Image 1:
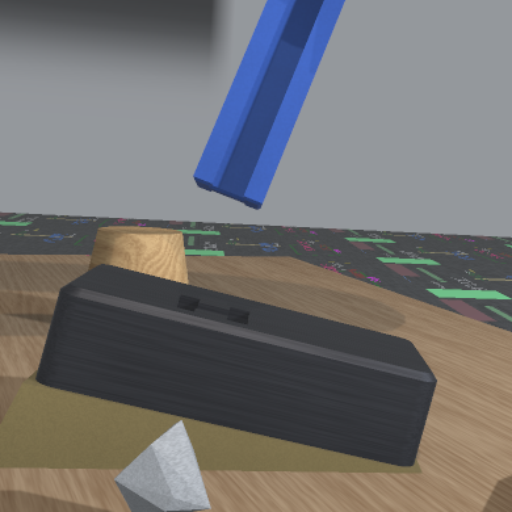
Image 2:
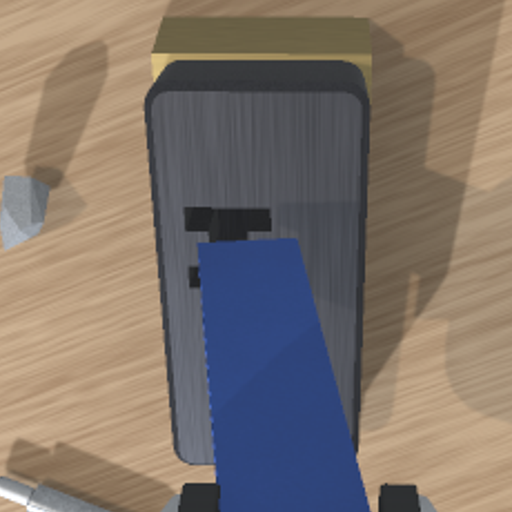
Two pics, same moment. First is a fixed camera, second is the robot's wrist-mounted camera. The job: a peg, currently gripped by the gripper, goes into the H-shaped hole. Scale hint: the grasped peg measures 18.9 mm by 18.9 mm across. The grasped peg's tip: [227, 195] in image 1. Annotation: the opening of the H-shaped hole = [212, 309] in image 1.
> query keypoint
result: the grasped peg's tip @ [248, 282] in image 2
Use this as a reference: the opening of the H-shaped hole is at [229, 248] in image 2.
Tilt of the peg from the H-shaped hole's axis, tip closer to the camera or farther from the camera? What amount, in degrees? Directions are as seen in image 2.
closer, 5 deg
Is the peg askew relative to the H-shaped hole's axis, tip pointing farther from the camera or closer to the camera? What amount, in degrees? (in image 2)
closer, 5 deg
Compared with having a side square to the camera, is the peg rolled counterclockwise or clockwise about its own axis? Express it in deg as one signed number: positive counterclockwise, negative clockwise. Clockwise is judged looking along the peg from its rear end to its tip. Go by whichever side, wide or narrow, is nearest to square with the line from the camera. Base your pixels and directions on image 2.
-7
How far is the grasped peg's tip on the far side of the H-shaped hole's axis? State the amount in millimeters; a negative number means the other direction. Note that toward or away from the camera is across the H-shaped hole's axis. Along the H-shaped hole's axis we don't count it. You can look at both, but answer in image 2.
-5.7
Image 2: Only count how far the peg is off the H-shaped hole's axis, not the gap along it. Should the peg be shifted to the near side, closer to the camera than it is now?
No
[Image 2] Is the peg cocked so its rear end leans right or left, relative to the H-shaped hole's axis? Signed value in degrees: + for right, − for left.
9
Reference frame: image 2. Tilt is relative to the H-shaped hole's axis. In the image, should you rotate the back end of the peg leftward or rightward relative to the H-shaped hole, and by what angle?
Leftward, 9°
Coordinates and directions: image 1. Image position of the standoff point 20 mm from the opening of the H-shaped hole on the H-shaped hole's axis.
[233, 235]
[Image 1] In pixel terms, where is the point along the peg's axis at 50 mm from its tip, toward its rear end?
[296, 29]
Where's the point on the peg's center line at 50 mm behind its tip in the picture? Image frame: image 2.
[275, 443]
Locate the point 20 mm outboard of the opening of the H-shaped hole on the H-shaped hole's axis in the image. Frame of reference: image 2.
[221, 284]
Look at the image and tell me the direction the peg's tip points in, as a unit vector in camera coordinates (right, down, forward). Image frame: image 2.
[-0.14, -0.60, 0.79]
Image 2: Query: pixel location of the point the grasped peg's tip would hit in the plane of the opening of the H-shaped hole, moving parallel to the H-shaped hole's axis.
[256, 229]
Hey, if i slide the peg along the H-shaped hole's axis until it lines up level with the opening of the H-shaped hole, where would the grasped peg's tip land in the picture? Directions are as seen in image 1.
[198, 301]
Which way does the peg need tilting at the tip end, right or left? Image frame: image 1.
Right
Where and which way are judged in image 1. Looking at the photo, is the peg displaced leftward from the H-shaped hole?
Yes
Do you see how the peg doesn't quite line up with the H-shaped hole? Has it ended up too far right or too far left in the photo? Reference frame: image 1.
It's ended up too far left.
